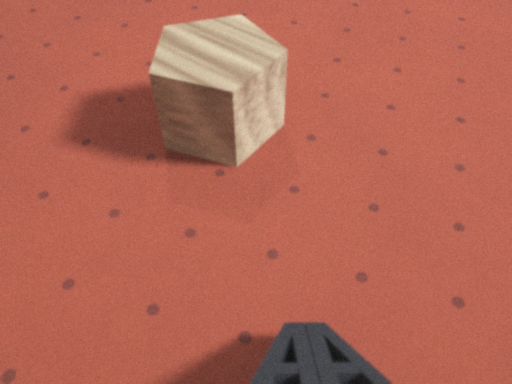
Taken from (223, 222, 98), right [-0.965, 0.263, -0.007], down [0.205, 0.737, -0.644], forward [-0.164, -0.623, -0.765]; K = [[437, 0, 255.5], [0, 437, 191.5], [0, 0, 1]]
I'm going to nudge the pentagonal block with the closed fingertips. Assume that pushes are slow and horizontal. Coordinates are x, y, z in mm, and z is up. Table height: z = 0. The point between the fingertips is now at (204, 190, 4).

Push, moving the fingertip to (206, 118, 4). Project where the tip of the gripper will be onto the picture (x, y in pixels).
(226, 129)

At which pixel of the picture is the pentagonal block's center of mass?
(218, 89)

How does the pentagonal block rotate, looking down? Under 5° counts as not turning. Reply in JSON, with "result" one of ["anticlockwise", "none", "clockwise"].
{"result": "none"}
